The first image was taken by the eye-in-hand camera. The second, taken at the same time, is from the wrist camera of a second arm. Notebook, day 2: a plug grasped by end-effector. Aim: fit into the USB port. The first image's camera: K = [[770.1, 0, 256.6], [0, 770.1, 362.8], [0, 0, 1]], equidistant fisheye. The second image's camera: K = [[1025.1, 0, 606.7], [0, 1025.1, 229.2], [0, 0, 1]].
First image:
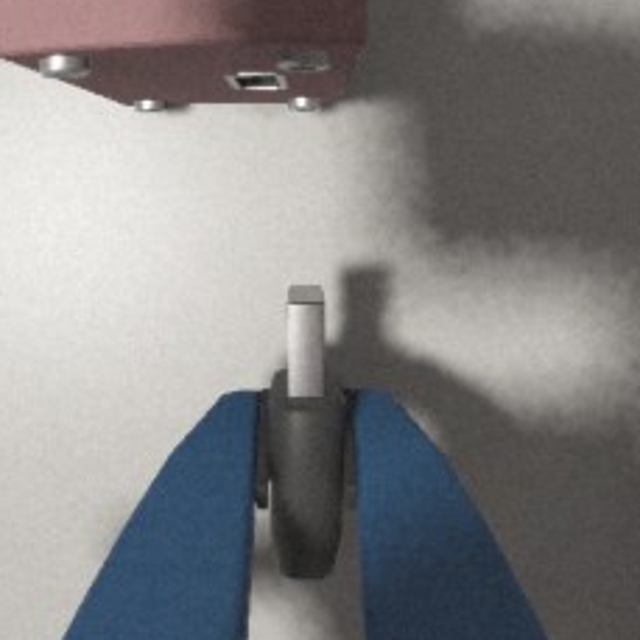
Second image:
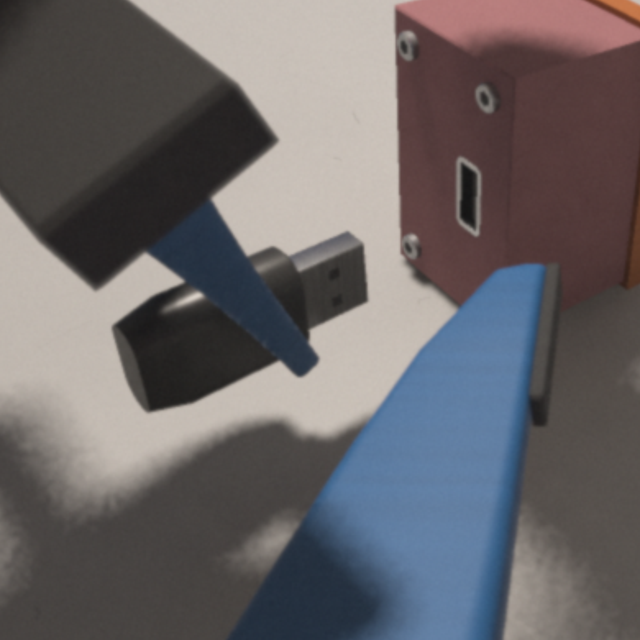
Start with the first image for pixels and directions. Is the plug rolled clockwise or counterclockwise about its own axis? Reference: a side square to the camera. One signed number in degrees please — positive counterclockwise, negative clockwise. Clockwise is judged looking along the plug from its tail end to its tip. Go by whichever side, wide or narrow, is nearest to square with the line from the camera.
0.0
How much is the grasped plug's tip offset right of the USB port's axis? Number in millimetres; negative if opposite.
+6.1
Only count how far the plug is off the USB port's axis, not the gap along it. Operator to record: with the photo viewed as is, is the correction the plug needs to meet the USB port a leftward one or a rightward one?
Leftward
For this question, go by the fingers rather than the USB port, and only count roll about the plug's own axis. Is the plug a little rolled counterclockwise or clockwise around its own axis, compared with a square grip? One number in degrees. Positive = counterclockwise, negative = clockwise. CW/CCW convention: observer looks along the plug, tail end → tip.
0.0
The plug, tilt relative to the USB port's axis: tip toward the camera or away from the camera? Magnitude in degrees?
2.0 deg toward
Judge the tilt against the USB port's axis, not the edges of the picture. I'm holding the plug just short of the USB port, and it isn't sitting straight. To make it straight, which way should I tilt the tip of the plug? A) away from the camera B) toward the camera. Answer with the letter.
A
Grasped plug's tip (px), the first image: (306, 292)
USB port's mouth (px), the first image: (257, 82)
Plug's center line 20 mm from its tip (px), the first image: (306, 442)
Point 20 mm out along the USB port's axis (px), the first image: (257, 243)
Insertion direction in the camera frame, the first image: [0.00, -0.97, -0.24]
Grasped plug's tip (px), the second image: (359, 266)
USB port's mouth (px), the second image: (468, 197)
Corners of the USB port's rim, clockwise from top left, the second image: (460, 160), (477, 173), (476, 232), (459, 219)
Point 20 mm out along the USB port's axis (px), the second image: (371, 234)
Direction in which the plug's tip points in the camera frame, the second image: [0.72, -0.37, 0.59]
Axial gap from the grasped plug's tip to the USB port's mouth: 26.1 mm
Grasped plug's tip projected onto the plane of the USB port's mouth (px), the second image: (489, 214)
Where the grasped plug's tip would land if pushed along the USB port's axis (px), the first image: (307, 83)
